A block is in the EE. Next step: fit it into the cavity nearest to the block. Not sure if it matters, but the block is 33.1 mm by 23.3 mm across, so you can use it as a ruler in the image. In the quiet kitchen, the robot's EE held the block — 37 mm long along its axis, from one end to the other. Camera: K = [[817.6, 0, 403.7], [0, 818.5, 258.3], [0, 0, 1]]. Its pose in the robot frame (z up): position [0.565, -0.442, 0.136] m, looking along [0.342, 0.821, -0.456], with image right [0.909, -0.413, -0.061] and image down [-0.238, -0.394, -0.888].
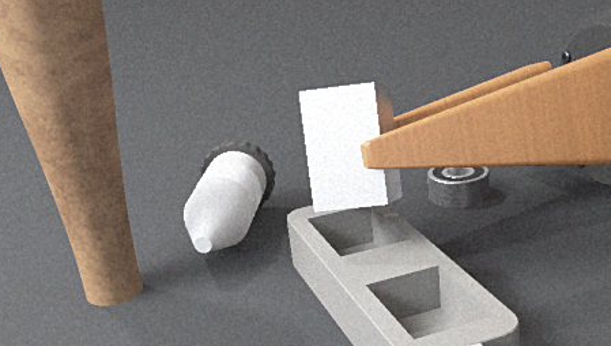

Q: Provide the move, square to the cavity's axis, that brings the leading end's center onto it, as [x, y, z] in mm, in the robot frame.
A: [-0.2, 6.0, 0.0]

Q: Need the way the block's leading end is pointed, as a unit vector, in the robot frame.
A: [-0.09, -0.32, -0.94]

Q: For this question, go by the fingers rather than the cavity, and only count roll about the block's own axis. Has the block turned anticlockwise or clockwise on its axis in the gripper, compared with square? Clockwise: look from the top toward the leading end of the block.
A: clockwise

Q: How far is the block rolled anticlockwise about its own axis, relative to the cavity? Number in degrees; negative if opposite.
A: -30.5

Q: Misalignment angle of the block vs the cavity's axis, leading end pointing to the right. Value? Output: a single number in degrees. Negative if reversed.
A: 1.4

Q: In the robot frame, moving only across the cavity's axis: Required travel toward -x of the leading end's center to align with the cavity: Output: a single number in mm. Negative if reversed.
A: 0

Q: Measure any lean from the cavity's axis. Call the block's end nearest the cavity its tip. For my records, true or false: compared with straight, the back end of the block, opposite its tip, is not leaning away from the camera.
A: False

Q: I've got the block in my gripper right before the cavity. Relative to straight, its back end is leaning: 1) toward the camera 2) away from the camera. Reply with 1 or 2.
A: 2

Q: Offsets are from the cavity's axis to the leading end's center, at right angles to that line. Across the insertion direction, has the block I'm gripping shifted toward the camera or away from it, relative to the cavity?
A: It has shifted toward the camera.

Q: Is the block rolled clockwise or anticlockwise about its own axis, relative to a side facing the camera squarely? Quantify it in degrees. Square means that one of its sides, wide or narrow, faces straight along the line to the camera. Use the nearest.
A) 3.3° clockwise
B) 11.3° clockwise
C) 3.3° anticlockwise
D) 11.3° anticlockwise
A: B

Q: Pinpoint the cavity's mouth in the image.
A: (356, 228)

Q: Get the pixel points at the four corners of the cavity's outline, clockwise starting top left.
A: (306, 219), (370, 204), (409, 239), (340, 256)

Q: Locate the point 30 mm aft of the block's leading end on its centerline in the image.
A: (349, 112)

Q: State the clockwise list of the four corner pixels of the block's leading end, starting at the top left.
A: (314, 211), (337, 203), (402, 196), (387, 204)

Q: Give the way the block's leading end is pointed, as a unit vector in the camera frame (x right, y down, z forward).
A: [0.11, 0.98, 0.13]

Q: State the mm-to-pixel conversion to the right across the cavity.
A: 2.9

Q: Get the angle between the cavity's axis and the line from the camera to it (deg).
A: 65.2°

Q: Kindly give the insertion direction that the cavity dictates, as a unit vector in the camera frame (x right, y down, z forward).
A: [0.06, 0.89, 0.46]

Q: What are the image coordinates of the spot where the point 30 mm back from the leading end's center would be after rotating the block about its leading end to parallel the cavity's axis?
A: (352, 115)

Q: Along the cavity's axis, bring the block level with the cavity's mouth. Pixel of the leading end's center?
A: (363, 235)

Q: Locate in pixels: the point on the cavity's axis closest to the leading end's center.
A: (353, 197)
